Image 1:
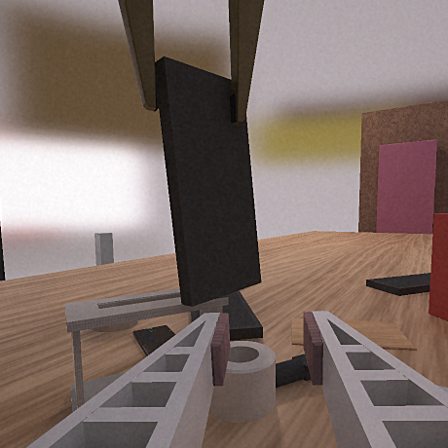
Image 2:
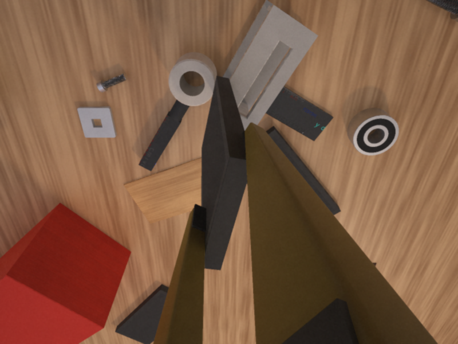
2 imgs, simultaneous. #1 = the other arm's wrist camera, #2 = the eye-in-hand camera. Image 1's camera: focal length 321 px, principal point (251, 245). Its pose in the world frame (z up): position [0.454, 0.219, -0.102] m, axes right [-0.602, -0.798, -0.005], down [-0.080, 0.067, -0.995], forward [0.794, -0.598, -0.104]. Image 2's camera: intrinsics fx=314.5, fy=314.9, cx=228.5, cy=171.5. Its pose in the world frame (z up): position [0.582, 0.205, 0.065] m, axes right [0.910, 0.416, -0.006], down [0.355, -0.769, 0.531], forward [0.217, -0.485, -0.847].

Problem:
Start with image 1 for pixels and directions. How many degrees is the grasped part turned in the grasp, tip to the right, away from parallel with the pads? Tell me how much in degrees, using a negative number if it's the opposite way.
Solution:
4.1
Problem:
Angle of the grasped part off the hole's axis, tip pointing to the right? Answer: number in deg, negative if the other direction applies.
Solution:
4.8
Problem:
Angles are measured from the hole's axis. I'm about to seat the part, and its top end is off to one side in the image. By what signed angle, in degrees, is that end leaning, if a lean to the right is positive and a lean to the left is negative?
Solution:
-4.8°
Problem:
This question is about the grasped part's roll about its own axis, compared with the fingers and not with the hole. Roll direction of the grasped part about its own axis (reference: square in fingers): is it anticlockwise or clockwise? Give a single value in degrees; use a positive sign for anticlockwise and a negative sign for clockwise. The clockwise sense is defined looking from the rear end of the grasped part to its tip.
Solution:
17.0
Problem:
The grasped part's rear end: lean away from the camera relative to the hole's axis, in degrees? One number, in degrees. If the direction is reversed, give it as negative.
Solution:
1.2
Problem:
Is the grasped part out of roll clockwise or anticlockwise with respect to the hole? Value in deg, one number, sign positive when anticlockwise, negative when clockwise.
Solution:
17.1
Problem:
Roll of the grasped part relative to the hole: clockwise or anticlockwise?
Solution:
Anticlockwise
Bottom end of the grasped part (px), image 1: (225, 292)
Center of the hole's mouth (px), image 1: (153, 298)
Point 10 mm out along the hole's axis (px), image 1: (152, 280)
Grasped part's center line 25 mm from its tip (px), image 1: (220, 249)
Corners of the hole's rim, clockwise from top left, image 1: (97, 303), (196, 290), (202, 293), (99, 308)
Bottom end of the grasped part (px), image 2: (214, 114)
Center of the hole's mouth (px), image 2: (262, 82)
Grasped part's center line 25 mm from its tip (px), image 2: (215, 128)
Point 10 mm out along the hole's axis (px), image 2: (263, 86)
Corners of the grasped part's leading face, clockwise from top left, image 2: (216, 75), (229, 78), (212, 149), (201, 147)
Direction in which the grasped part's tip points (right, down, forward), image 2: [-0.07, -0.50, 0.86]
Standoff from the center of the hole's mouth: 0.19 cm
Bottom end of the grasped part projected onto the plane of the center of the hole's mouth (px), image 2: (214, 113)
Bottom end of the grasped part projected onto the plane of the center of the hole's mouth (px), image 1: (225, 295)
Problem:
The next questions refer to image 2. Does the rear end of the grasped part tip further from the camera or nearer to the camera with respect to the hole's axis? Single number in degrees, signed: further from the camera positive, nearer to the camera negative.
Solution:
-1.8
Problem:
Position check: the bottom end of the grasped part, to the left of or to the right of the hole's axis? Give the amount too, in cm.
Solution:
Left, 3.45 cm
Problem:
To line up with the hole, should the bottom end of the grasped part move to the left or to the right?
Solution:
Right
